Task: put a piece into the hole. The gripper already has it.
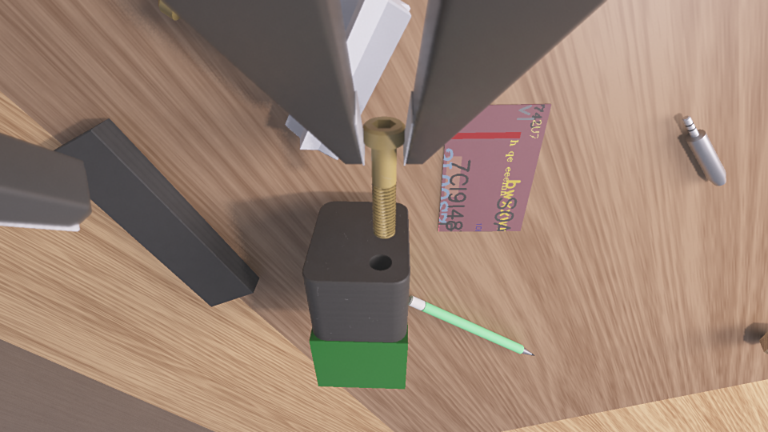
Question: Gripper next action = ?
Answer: Shift the piece 1.7 mm left and 3.3 mm to the far side. Then push it straight in.
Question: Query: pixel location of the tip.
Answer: x=384, y=231
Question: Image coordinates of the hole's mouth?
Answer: x=380, y=262
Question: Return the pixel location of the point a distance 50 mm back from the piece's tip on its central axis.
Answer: x=383, y=124
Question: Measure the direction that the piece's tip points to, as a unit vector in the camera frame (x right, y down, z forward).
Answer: [0.00, 0.80, 0.60]
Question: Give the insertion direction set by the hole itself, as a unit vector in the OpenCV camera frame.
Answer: [0.00, 0.80, 0.60]
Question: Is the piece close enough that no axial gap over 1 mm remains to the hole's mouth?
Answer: No
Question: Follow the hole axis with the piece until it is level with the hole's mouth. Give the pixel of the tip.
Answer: x=384, y=267
